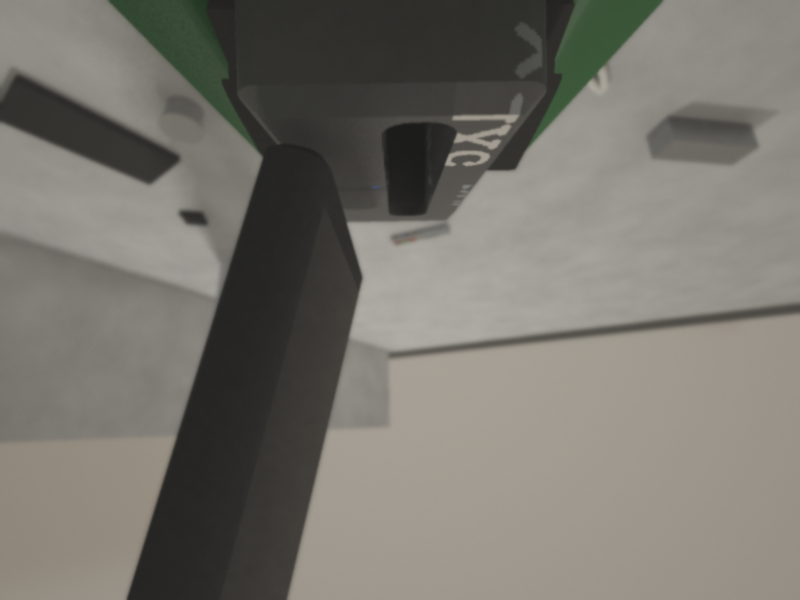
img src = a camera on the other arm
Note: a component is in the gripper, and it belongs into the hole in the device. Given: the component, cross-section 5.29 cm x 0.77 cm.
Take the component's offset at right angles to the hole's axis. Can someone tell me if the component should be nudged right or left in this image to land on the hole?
It should be nudged right.
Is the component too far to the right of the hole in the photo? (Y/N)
N
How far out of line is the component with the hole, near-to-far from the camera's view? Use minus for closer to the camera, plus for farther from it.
-1.0 mm
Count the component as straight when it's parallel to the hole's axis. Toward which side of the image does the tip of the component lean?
Right
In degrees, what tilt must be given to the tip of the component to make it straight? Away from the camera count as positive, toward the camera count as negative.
-13°
